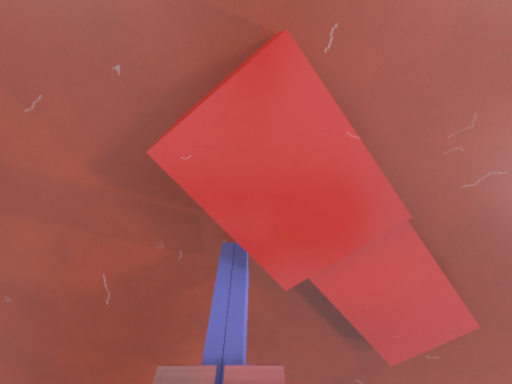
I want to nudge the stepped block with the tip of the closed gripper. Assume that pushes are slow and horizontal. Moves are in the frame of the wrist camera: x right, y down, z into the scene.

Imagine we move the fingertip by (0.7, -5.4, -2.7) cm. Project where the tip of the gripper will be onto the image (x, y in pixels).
(248, 129)

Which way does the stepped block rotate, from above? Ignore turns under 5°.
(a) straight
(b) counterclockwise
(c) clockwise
c
